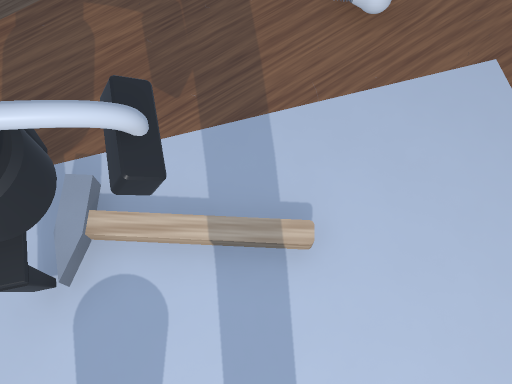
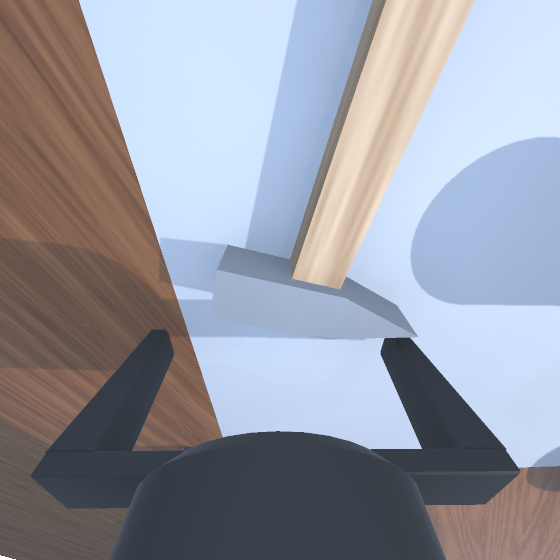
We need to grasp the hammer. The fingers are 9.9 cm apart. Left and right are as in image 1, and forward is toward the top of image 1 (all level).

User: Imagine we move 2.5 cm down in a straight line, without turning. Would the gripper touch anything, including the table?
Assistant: Yes
